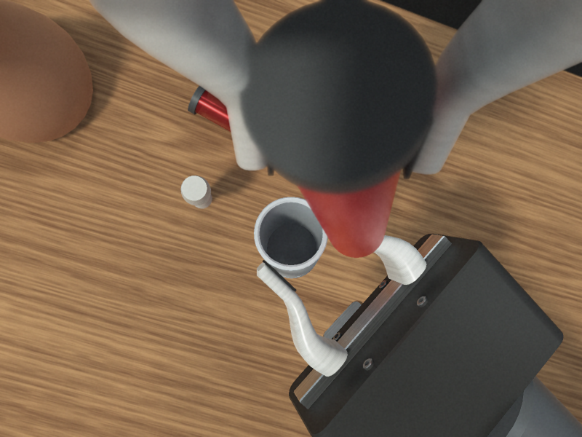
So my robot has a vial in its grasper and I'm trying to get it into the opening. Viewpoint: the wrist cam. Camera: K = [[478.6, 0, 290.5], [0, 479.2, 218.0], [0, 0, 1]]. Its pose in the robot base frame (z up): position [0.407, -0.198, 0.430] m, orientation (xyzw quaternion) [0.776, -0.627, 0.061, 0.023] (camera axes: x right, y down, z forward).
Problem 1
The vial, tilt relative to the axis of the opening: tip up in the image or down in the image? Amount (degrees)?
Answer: 1 degree down
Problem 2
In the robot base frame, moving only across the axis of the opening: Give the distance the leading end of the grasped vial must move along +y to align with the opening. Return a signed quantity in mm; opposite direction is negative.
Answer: 24.7
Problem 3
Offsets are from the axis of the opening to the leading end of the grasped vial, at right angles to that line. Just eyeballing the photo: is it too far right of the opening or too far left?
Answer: It's too far right.
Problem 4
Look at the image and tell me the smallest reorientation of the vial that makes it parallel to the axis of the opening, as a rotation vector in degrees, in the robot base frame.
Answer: [8, 1, -1]
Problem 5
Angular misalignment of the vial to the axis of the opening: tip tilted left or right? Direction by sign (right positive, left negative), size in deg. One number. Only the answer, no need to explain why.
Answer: 9
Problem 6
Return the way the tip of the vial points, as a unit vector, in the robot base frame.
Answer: [-0.07, -0.30, -0.95]
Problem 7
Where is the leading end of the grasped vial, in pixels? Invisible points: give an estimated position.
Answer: [356, 229]
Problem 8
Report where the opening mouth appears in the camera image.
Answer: [291, 233]
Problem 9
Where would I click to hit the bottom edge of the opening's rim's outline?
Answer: [291, 264]
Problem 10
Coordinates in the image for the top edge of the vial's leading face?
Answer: [355, 204]
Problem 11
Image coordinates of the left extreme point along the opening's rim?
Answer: [259, 233]
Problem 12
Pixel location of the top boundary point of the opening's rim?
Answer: [291, 201]
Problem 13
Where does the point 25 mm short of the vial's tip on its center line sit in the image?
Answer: [354, 218]
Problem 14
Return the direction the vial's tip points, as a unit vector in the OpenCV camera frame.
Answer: [0.16, 0.17, 0.97]
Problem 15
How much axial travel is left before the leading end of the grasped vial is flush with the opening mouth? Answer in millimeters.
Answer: Can't tell exactly from nearly end-on: probably 0 to 10 mm. A look from the side would settle it.
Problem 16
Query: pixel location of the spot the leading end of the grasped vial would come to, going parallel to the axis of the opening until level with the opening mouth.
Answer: [355, 230]
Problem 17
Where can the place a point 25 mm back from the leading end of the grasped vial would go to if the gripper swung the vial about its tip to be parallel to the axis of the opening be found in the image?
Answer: [365, 219]
